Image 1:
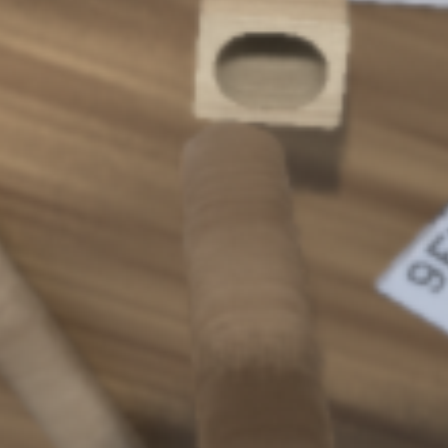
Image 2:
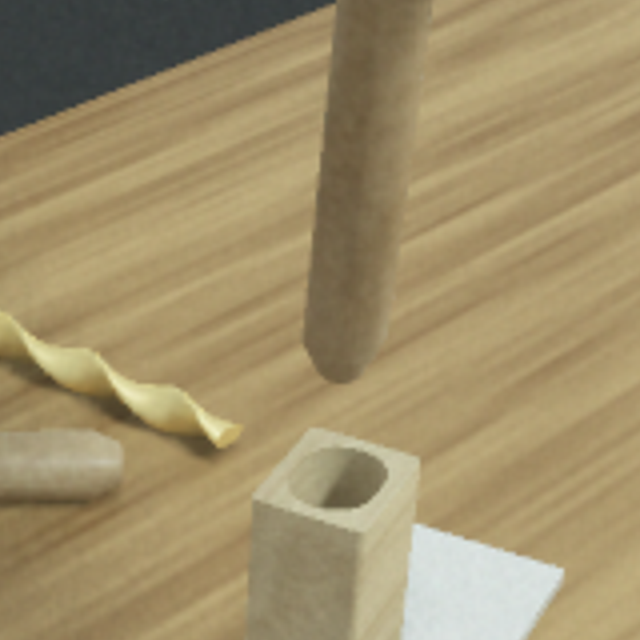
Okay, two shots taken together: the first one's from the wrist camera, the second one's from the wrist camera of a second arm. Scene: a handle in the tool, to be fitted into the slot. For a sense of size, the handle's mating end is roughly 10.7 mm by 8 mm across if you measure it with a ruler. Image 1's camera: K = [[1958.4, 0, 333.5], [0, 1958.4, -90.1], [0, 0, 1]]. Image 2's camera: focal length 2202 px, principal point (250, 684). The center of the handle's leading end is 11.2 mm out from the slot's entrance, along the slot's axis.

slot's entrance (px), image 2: (337, 478)
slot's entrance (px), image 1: (270, 71)
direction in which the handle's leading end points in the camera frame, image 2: [-0.06, 0.69, 0.72]
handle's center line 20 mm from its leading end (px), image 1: (242, 249)
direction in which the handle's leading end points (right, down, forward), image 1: [-0.11, -0.38, 0.92]
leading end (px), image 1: (229, 143)
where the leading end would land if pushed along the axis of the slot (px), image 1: (234, 85)
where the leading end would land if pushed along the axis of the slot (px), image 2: (334, 455)
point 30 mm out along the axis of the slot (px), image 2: (358, 220)
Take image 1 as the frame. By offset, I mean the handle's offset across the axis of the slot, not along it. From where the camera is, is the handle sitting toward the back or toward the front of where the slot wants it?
back
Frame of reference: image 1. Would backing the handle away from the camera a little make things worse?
Yes
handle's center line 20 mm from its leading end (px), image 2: (361, 201)
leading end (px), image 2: (341, 364)
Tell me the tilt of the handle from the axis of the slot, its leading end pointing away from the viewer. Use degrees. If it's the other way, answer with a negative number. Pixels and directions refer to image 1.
4.2
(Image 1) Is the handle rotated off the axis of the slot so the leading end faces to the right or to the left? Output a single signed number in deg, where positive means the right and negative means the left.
-5.8
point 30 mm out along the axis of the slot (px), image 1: (262, 238)
